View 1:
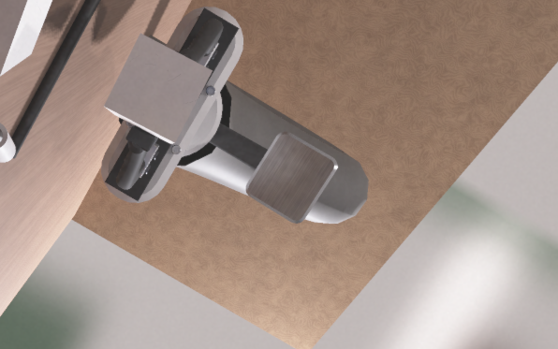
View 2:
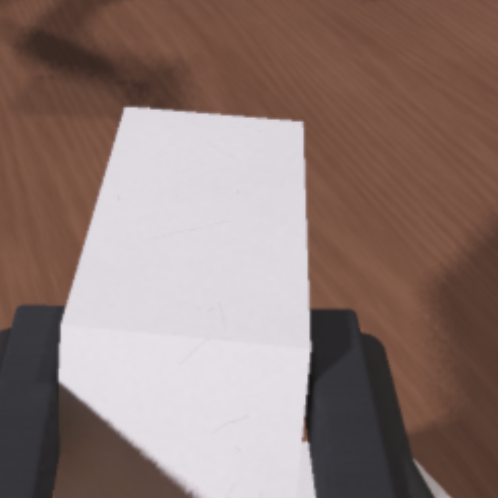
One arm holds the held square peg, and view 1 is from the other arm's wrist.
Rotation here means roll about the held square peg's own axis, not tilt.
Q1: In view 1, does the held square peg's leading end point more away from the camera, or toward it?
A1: Toward

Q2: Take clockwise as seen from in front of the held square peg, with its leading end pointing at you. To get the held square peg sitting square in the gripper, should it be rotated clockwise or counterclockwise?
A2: Clockwise
